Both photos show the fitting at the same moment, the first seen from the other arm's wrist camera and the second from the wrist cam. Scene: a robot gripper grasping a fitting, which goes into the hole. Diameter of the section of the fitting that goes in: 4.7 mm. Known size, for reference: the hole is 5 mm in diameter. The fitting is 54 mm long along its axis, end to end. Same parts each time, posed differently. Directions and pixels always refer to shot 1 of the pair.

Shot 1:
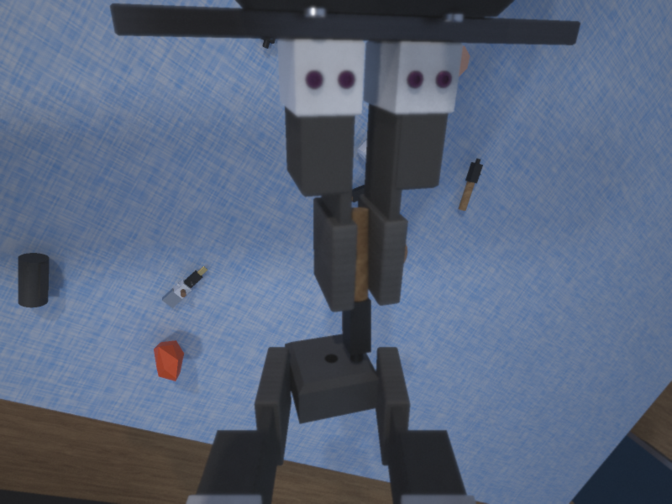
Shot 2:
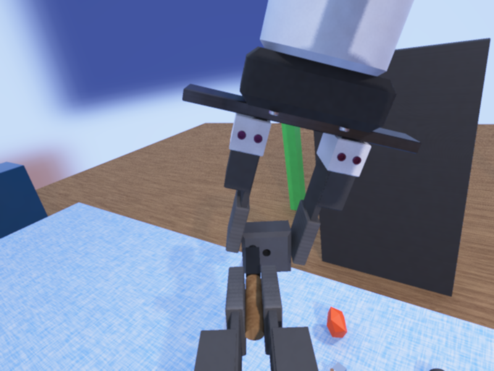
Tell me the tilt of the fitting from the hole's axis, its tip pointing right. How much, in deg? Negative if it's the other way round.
+3
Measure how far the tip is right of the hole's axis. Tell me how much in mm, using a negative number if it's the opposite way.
+9.2
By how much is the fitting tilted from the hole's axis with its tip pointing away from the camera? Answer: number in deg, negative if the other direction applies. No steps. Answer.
-11
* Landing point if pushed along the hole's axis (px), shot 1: (356, 364)
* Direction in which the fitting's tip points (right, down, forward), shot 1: [0.02, 0.96, 0.28]

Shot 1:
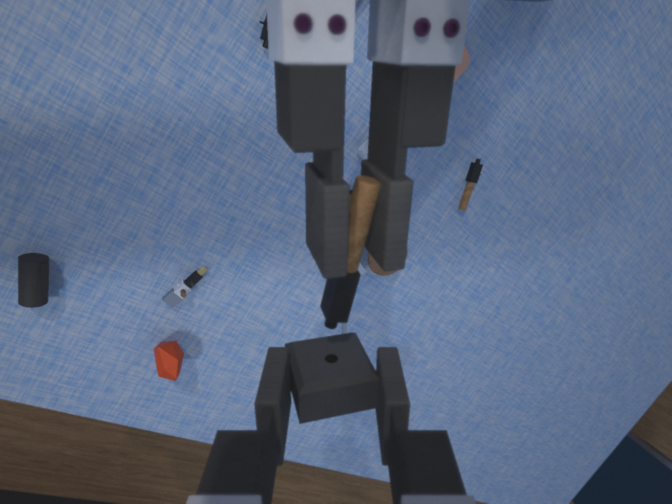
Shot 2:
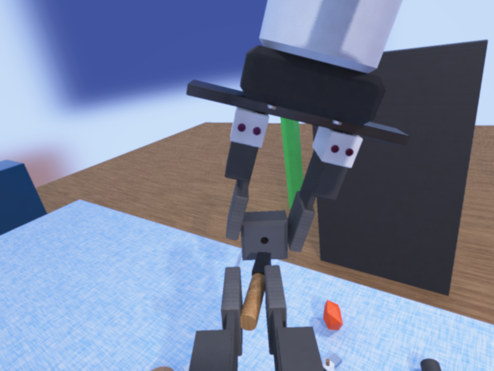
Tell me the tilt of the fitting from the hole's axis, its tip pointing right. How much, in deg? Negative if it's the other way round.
-12
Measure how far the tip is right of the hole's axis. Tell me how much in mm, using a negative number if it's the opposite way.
-0.5
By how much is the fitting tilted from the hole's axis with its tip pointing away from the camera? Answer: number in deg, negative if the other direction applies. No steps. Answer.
-1
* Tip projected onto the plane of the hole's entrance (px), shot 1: (330, 355)
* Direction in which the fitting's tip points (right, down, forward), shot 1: [-0.22, 0.88, 0.42]

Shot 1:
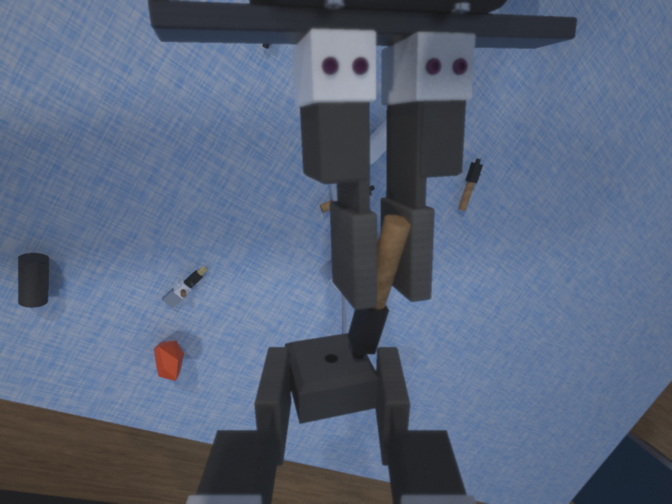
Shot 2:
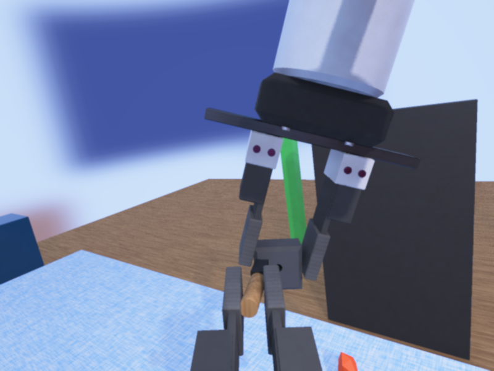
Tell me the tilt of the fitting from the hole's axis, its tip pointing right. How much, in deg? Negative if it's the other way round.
-10
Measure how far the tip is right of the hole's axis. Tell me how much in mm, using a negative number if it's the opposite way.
+9.7
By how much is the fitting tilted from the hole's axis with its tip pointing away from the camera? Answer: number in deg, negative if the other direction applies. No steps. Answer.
+2
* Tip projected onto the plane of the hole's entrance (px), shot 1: (357, 361)
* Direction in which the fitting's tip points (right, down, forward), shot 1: [-0.19, 0.85, 0.48]

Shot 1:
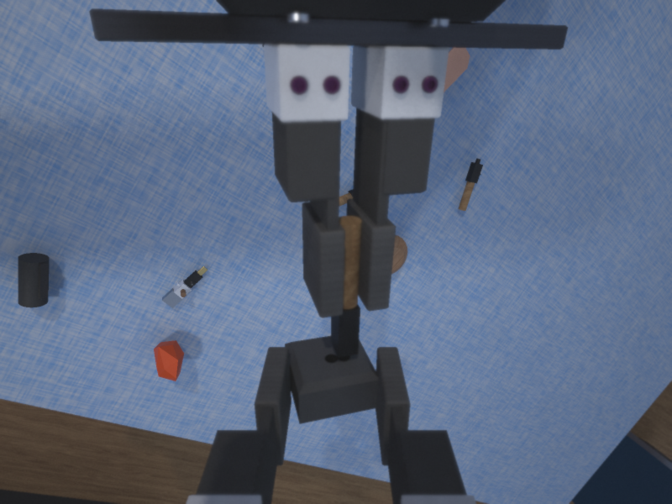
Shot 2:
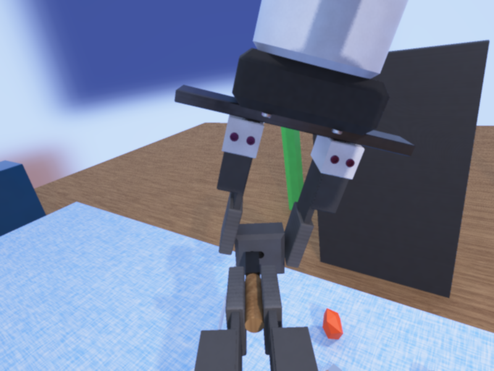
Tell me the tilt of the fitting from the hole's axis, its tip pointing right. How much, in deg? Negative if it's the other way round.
0
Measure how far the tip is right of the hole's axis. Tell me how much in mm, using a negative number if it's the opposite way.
+4.6
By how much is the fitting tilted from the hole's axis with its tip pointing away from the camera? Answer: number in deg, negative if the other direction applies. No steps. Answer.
0
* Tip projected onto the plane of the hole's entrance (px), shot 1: (343, 357)
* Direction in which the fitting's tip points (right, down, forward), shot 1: [-0.02, 0.89, 0.45]

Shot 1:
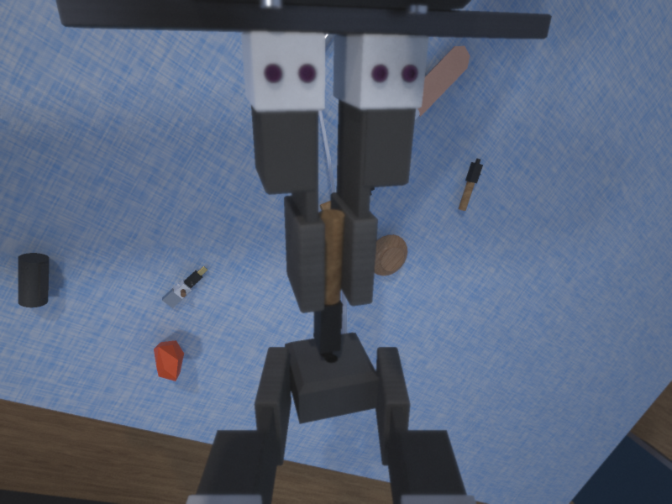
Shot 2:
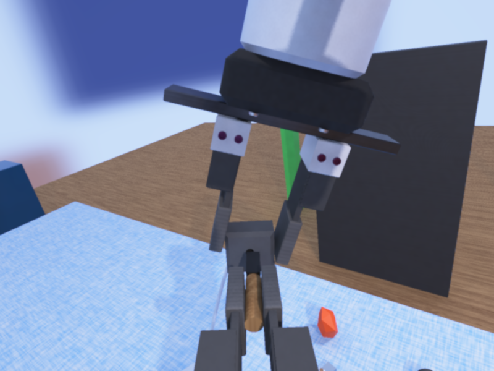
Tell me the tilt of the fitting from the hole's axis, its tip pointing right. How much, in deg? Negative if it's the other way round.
-1
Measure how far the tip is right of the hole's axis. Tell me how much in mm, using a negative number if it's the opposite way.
-1.9
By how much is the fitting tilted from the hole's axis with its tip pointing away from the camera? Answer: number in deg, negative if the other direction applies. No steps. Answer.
0
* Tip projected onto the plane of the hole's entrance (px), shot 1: (326, 359)
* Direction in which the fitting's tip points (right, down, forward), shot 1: [-0.04, 0.89, 0.46]
